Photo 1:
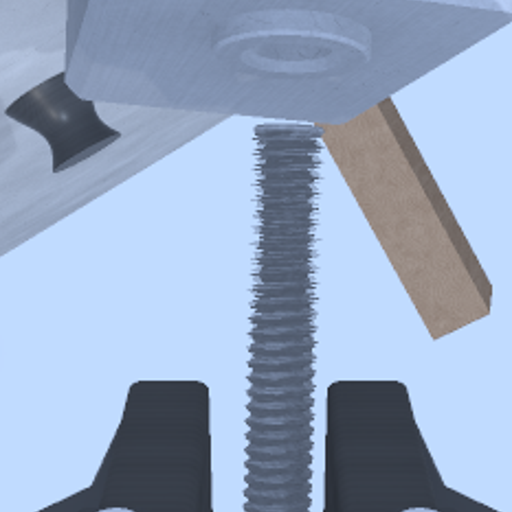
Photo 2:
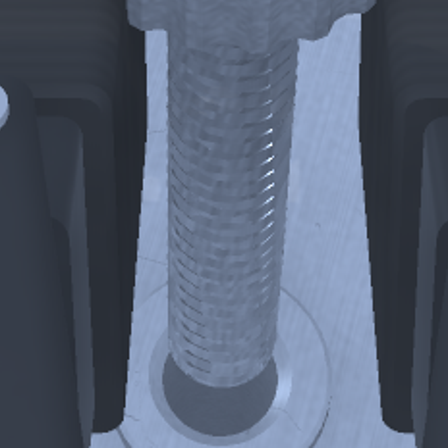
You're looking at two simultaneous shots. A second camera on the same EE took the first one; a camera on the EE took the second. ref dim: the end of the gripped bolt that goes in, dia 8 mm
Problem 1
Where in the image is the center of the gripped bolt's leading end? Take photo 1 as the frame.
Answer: (288, 127)
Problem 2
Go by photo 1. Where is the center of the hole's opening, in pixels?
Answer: (291, 58)
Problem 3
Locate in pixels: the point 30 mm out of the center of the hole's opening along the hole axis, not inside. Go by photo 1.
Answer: (282, 335)
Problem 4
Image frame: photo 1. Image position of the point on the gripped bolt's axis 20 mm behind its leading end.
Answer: (283, 311)
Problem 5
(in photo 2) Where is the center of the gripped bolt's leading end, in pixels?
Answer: (222, 340)
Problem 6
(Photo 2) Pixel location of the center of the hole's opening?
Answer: (220, 373)
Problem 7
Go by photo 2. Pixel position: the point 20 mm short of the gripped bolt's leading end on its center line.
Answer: (227, 194)
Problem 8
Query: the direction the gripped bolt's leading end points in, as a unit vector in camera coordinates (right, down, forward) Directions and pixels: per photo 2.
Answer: [-0.03, 0.70, 0.72]
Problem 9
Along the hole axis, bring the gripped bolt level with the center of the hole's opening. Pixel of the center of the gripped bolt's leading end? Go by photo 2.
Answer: (220, 375)
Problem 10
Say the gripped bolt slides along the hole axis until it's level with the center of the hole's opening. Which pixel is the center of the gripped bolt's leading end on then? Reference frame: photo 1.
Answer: (291, 58)
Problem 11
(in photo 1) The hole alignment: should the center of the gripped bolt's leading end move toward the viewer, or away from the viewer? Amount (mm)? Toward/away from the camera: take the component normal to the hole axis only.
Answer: away, 0.1 mm
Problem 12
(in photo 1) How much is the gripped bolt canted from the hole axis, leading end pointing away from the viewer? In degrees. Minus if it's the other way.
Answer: -7
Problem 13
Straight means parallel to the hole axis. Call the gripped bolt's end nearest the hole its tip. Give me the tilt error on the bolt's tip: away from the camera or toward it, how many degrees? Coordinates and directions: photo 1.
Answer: Toward the camera, 7°
